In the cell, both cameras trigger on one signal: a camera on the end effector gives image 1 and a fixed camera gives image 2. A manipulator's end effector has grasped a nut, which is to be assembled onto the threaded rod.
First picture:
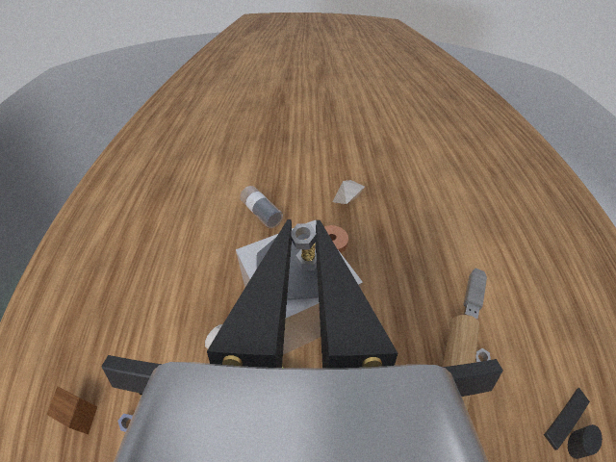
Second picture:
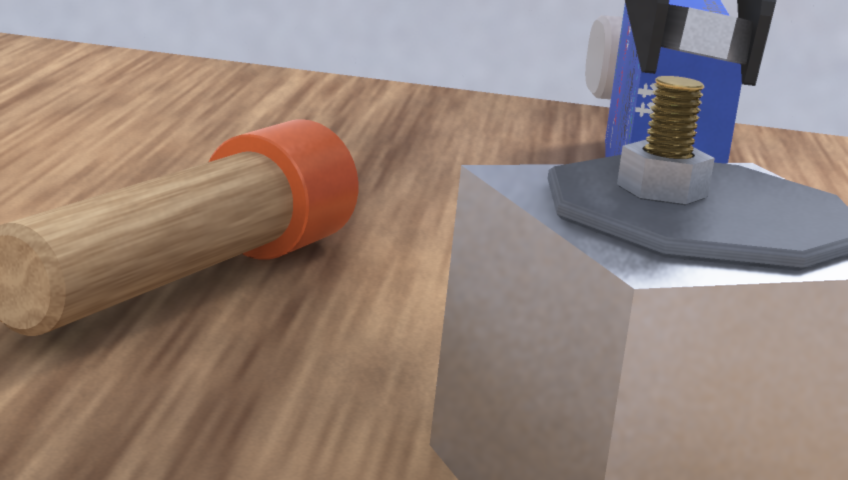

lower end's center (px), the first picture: [303, 240]
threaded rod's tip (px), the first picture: [308, 243]
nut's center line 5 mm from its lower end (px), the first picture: [303, 235]
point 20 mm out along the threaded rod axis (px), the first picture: [309, 218]
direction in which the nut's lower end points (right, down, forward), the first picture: [0.07, 0.56, 0.82]
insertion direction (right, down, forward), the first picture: [-0.02, 0.68, 0.73]
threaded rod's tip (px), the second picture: [679, 81]
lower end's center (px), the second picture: [700, 55]
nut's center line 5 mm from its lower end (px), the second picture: [708, 24]
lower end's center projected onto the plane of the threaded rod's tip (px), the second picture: [696, 81]
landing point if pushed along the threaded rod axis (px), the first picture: [303, 244]

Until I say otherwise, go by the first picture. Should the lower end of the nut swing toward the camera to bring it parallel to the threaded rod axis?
yes

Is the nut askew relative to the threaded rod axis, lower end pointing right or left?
right

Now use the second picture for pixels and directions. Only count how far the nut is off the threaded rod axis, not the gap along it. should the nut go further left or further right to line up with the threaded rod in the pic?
further left

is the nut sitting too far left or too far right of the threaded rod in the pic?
too far right
